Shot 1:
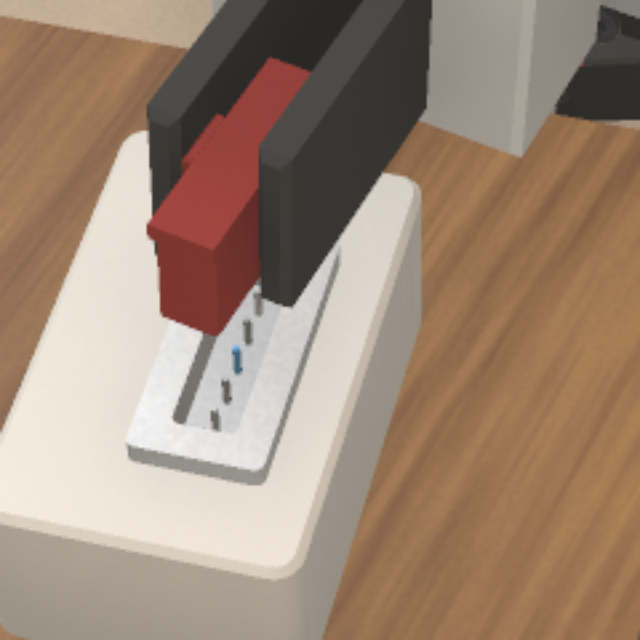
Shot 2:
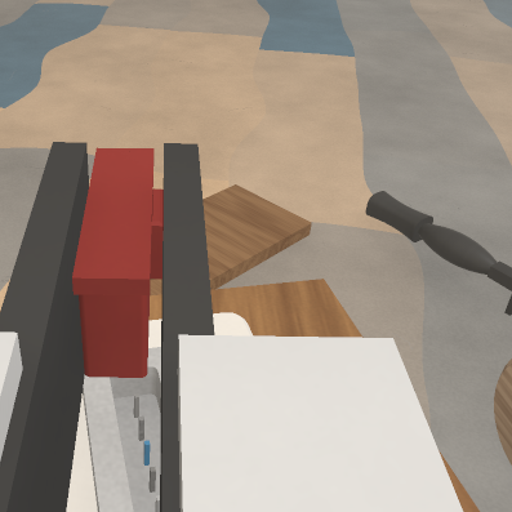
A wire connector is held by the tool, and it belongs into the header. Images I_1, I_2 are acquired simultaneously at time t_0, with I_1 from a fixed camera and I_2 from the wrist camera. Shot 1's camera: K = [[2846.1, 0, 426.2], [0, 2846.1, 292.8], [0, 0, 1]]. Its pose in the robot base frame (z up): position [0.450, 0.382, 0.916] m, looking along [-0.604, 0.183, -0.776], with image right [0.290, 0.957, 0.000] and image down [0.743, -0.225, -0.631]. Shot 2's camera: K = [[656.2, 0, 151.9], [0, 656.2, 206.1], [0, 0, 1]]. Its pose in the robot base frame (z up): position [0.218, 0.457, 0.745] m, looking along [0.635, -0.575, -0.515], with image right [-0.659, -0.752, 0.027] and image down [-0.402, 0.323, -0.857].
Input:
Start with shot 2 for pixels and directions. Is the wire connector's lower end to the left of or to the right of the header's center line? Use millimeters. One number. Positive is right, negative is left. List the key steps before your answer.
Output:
Bottom at (122, 303), header at (147, 435)
Gap along the axis ≈ 20.2 mm
Pushed straight in, it lands at (121, 418)
Its miss has a component of 26.1 px left
Scale that way ≈ 7.41 px/mm
Offset = 26.1 / 7.41 = 3.5 mm
Answer: -3.5
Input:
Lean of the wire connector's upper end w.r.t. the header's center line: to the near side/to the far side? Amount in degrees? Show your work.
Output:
If it were straight, the wire connector would be seen about 51° from end-on
It's seen about 48° from end-on
Its upper end leans 51 - 48 = 3° to the near side, so its bottom points to the far side
Answer: near side, 3 degrees
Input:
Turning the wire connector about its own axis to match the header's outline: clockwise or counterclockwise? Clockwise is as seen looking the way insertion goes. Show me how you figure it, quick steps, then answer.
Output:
Across its bottom, its midline runs from (94, 302) to (149, 303)
Matched to the header, that would run from (94, 306) to (149, 299)
So it's rolled about 12° clockwise
Answer: counterclockwise
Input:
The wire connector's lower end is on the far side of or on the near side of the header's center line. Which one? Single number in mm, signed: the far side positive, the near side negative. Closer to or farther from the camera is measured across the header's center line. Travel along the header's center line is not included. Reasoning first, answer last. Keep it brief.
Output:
Shot 2: bottom at (122, 303), header at (147, 435)
Shot 1: bottom at (244, 247), header at (235, 339)
Let g be the gap along the axis, d the offset away from shot 2's camera, and s the offset to the right in shot 2
s ≈ -3.5 mm
In shot 2 it looks 14.9 mm out along the axis: 0.64 g + 0.77 d + 0.02 s = 14.9
In shot 1 it looks 9.2 mm out along the axis: 0.62 g - 0.68 d + 0.39 s = 9.2
Solving: g = 20.1 mm, d = 2.8 mm
Answer: 2.8
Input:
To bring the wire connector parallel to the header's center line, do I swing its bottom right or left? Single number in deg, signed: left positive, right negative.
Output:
1
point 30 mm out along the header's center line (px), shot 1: (219, 154)
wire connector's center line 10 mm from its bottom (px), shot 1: (243, 180)
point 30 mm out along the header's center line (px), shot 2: (153, 249)
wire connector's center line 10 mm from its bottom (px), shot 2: (120, 236)
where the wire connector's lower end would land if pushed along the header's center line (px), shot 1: (253, 368)
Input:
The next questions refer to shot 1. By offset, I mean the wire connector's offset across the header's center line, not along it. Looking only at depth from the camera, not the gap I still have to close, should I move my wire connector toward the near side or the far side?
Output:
Toward the far side.
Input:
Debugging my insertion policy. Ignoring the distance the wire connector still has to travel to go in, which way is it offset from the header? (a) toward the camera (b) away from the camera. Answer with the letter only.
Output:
a
